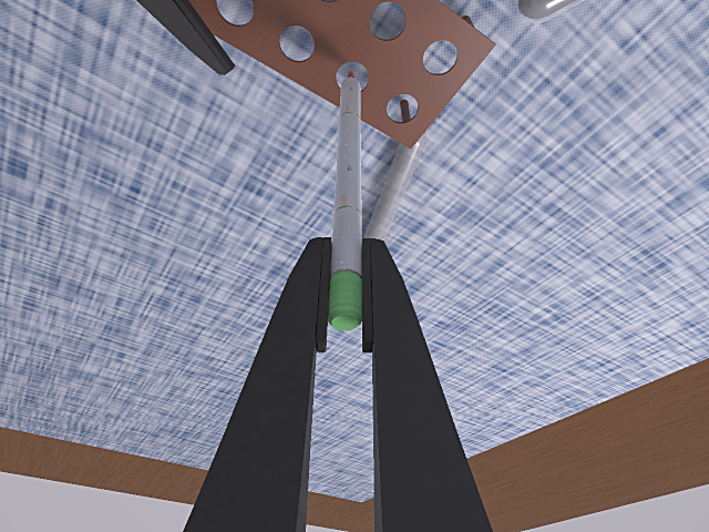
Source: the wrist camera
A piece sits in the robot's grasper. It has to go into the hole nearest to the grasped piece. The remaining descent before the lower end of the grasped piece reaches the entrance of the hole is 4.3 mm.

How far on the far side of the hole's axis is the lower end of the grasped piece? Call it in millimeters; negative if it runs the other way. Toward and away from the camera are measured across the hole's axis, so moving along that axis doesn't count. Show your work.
Leading end at (351, 71), hole at (352, 78)
Gap along the axis ≈ 4.3 mm
Pushed straight in, it lands at (351, 67)
Its miss has a component of 11.0 px closer to the camera
Scale that way ≈ 2.13 px/mm
Offset = 11.0 / 2.13 = 5.2 mm
Final answer: -5.2

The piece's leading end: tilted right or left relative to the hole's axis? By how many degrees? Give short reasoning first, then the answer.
Leading end at (351, 71)
50 mm back along its center line: (349, 128)
If it were straight, that would be at (349, 128)
The difference has a component of 0.1 px left
At about 2.63 px/mm, that's 0.1 / 2.63 = 0.0 mm
Its rear end leans asin(0.0 / 50) = 0° that way
Final answer: 0 degrees

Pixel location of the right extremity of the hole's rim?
(369, 79)

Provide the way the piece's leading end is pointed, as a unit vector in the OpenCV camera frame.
[0.01, -0.73, 0.68]

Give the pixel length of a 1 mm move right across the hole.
2.1

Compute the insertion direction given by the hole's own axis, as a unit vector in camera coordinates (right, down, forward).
[0.00, -0.73, 0.68]
